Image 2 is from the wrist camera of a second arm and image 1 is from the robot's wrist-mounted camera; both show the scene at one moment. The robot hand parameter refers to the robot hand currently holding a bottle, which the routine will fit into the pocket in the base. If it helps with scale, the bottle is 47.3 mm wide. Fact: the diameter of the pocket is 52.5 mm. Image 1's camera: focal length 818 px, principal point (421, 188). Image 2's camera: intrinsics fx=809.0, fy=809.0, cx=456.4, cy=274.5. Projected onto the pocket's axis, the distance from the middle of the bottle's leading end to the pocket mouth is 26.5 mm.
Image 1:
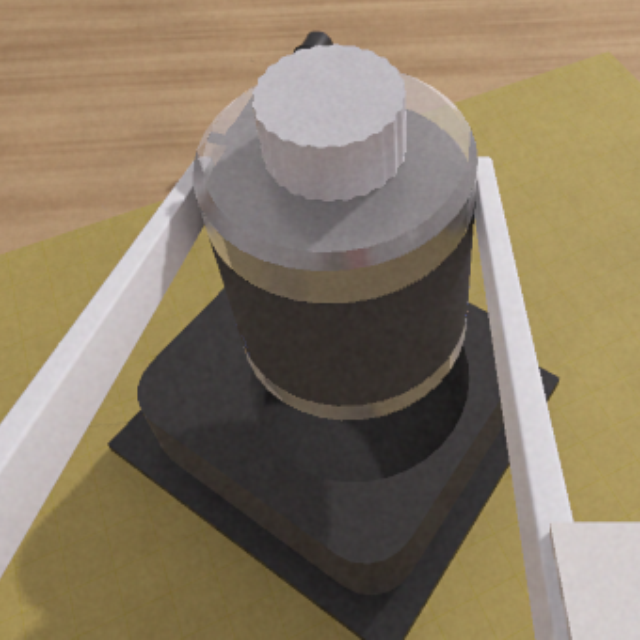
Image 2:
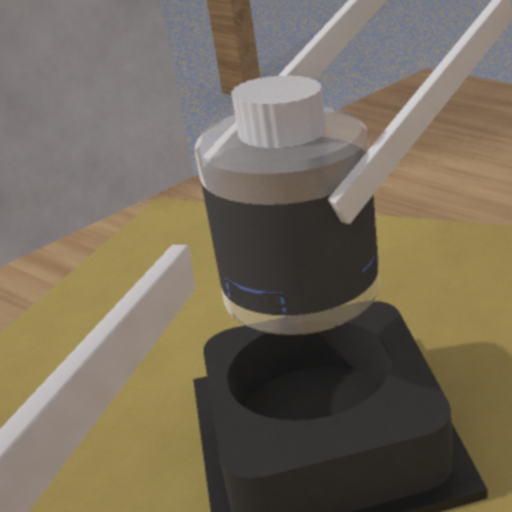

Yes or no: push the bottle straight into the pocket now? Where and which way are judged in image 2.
Yes. It's lined up and straight, so guide it straight in.
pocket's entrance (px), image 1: (359, 374)
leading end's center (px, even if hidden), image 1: (355, 320)
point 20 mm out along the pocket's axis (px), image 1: (354, 329)
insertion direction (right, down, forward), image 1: [0.00, 0.66, 0.75]
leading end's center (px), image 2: (303, 294)
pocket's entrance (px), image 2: (310, 366)
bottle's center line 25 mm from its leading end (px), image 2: (294, 222)
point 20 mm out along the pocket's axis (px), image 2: (303, 314)
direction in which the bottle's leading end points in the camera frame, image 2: [0.01, 0.85, 0.52]
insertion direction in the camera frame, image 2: [0.01, 0.86, 0.52]
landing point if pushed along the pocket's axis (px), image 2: (312, 362)
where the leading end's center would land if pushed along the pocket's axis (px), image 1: (362, 381)

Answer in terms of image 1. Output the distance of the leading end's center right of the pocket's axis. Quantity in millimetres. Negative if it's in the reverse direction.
0.4
